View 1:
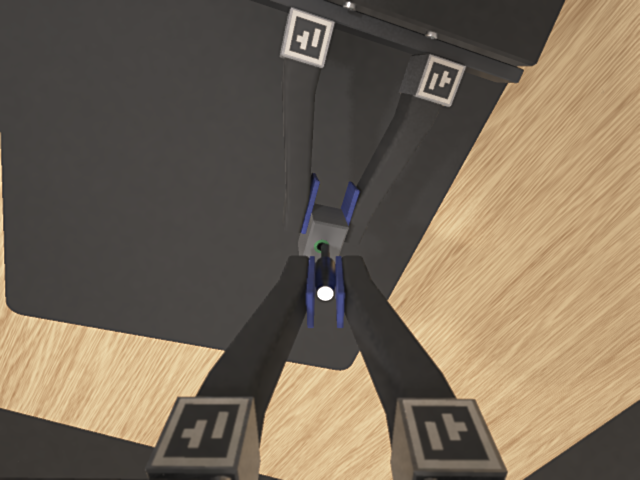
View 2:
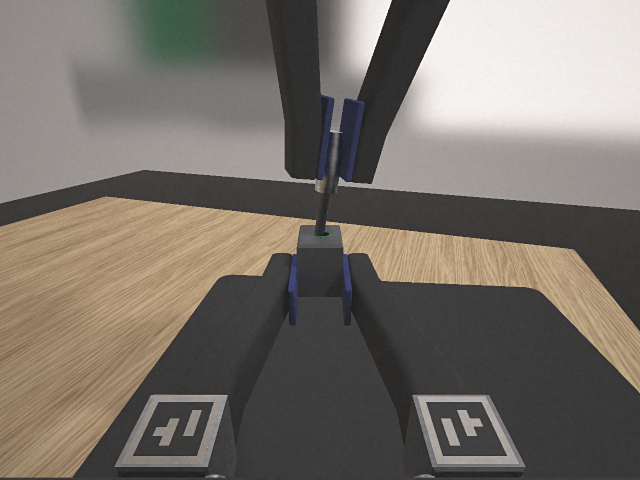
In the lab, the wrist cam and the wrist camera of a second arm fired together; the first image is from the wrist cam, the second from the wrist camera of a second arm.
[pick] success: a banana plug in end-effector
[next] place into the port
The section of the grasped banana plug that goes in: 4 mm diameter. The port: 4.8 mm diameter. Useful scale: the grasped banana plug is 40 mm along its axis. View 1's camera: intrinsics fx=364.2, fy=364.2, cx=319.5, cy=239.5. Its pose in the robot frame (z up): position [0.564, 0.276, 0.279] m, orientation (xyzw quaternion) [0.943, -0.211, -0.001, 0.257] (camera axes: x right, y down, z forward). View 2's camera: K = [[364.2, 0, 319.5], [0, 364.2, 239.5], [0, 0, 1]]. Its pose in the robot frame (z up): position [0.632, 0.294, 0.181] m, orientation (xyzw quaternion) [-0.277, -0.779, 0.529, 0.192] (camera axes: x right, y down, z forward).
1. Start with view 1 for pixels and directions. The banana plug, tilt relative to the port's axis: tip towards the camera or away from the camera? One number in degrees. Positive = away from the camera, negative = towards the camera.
5.4
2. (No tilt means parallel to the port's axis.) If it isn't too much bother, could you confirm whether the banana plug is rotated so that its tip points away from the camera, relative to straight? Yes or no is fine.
Yes
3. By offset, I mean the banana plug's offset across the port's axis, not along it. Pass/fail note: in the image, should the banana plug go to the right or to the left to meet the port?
To the left
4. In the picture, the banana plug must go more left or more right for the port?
More left
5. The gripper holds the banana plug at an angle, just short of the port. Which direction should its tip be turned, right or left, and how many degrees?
Left, 6.3 degrees
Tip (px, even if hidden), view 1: x=325, y=246
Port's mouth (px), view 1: x=321, y=246
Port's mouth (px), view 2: x=323, y=234
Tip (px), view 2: x=319, y=233
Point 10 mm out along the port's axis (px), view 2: x=323, y=210
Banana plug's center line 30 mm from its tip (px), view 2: x=330, y=159
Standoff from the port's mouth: 0 mm
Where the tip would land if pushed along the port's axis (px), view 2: x=319, y=234
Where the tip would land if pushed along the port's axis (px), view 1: x=325, y=246
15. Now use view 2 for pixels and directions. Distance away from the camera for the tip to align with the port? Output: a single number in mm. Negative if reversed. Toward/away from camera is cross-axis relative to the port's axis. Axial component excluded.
1
